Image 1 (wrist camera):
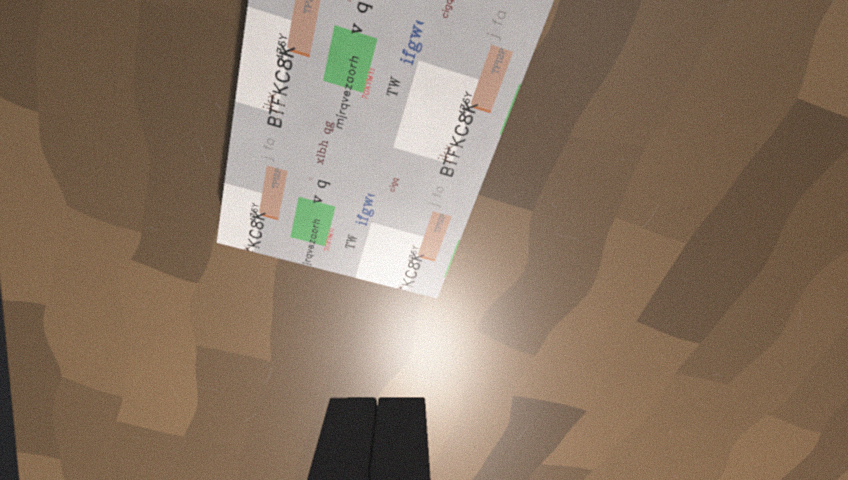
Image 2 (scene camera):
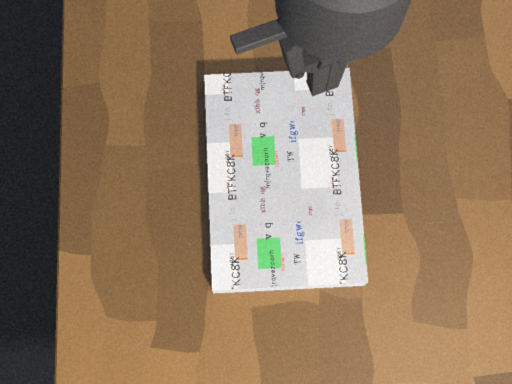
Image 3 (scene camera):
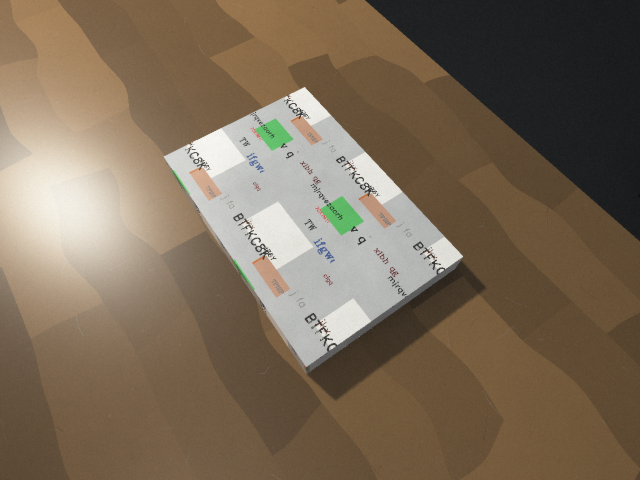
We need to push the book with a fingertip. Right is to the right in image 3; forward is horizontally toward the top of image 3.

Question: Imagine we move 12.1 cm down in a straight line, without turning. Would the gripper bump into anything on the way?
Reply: No.
